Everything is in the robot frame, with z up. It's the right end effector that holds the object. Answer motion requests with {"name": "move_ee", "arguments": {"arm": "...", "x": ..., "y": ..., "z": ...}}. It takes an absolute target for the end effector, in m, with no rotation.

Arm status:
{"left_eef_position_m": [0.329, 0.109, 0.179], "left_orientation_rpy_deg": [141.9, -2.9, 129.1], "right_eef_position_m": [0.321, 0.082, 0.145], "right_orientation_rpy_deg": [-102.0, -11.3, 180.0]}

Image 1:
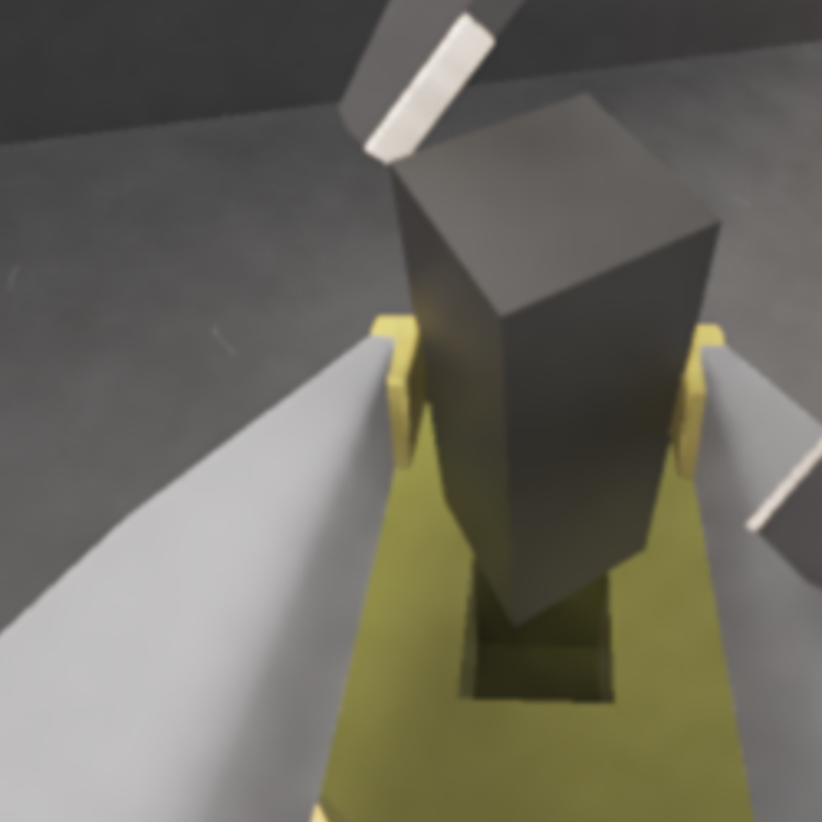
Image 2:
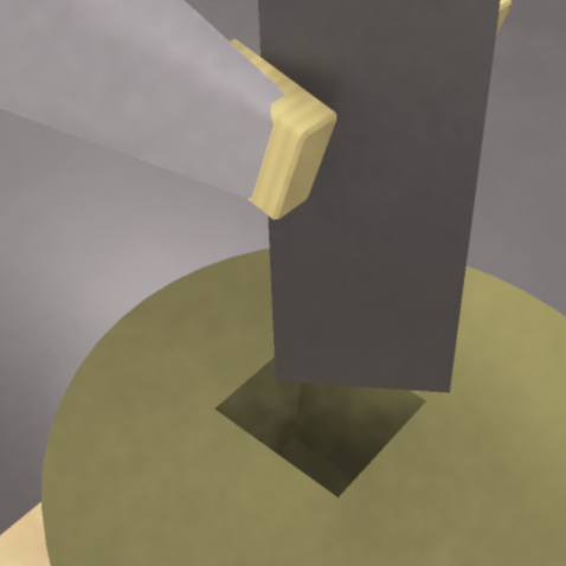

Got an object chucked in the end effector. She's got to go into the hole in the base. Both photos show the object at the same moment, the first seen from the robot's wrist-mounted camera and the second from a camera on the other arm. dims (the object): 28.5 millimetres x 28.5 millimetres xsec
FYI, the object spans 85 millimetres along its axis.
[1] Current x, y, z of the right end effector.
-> [0.321, 0.082, 0.145]
